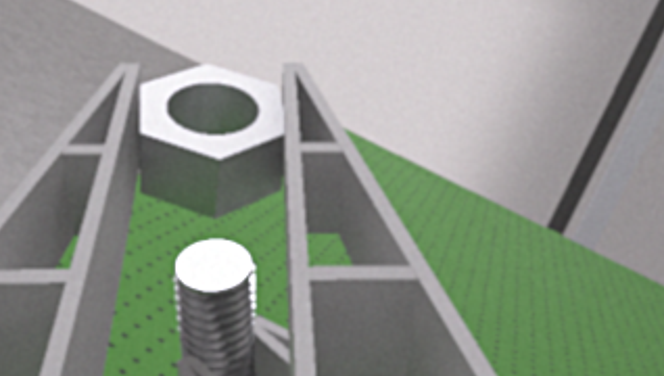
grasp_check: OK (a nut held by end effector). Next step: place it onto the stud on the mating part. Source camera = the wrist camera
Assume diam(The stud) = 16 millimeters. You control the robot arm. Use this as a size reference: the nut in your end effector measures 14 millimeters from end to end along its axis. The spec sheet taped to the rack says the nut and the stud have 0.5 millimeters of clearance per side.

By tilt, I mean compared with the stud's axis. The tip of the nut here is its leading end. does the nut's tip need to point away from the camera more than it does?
no
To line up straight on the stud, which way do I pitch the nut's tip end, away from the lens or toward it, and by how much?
Toward the lens, 5.1°
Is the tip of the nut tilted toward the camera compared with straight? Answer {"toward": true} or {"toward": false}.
{"toward": false}
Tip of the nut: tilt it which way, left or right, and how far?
5.4° to the right
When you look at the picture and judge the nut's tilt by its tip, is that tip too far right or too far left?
The tip is too far left.
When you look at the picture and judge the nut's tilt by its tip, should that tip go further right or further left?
The tip should go further right.
